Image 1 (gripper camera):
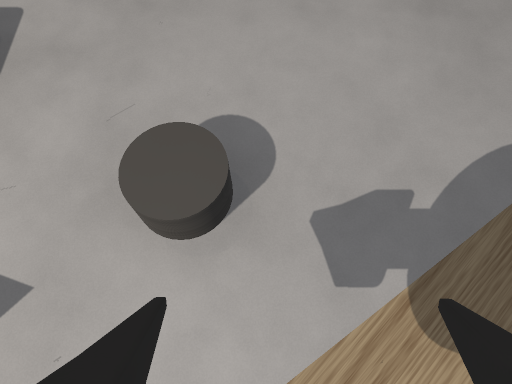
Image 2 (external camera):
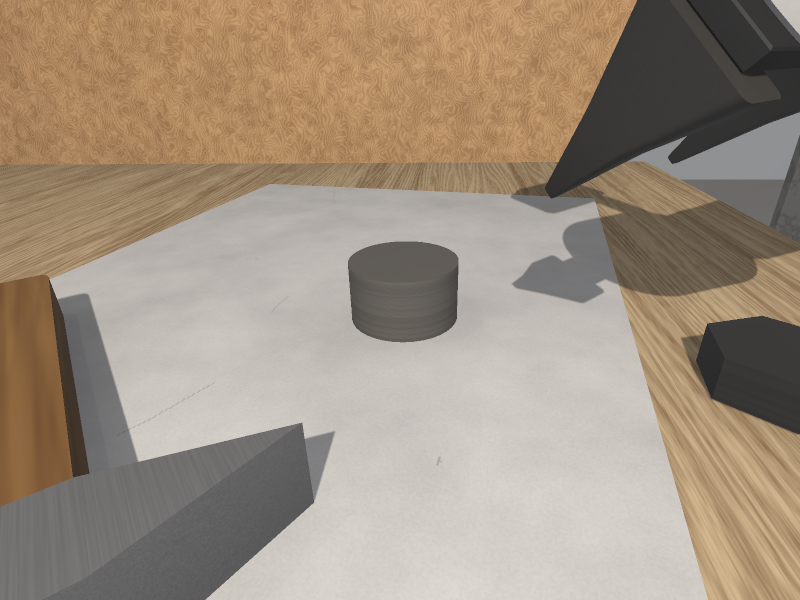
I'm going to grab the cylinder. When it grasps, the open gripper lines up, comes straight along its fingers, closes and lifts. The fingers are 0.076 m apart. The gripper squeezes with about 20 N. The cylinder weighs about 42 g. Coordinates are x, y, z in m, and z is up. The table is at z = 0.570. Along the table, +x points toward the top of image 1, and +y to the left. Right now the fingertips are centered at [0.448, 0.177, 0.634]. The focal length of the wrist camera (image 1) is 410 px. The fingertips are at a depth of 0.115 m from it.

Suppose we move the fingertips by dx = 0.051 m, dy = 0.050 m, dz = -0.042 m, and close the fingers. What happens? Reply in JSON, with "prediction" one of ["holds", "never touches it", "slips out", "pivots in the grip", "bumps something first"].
{"prediction": "holds"}

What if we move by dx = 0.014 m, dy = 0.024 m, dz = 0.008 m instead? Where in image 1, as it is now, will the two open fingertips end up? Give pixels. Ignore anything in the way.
[79, 247] and [352, 247]

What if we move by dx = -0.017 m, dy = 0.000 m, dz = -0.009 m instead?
[167, 369] and [438, 371]

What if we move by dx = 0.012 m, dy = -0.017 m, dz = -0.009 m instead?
[230, 265] and [476, 266]

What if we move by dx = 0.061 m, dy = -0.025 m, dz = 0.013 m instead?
[254, 93] and [501, 92]

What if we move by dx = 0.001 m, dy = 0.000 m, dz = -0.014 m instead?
[176, 306] and [420, 308]

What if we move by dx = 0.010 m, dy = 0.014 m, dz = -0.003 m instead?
[125, 269] and [382, 270]
